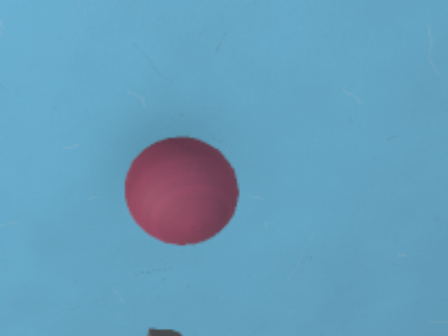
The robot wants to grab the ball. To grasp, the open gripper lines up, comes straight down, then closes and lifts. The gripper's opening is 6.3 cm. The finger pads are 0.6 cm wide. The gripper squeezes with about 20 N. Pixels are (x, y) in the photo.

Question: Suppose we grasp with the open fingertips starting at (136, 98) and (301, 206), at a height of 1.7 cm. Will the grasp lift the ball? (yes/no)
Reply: no
